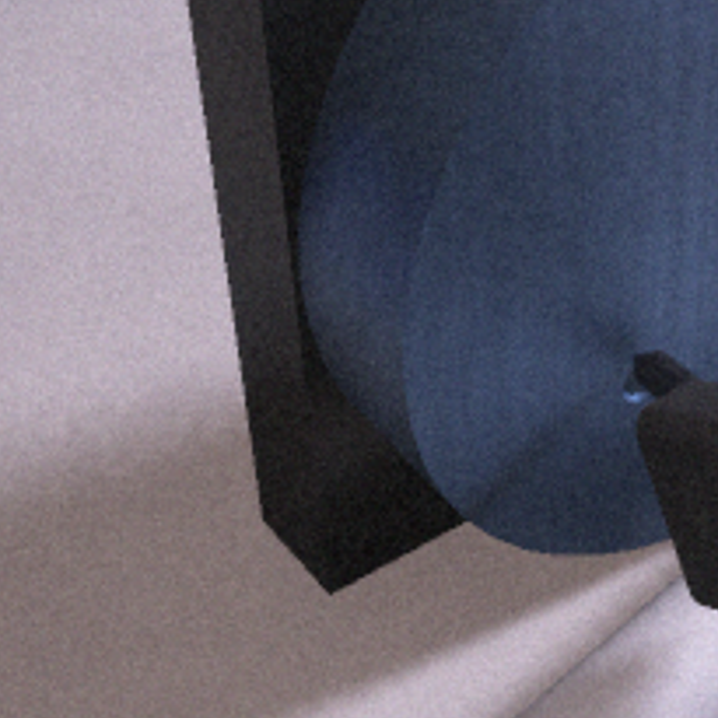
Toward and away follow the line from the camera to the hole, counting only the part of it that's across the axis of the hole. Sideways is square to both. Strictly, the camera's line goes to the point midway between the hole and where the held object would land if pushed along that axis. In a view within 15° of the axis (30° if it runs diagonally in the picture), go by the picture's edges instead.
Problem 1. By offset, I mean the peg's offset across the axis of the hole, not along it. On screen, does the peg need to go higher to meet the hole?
No
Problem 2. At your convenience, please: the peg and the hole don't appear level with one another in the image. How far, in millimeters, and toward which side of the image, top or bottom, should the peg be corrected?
Toward the bottom, 1.1 mm
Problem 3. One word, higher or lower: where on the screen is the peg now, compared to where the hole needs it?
higher
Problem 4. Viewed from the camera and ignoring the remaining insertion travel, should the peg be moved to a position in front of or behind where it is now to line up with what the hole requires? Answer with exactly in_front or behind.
behind
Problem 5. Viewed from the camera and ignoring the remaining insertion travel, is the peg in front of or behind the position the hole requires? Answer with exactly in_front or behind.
in_front
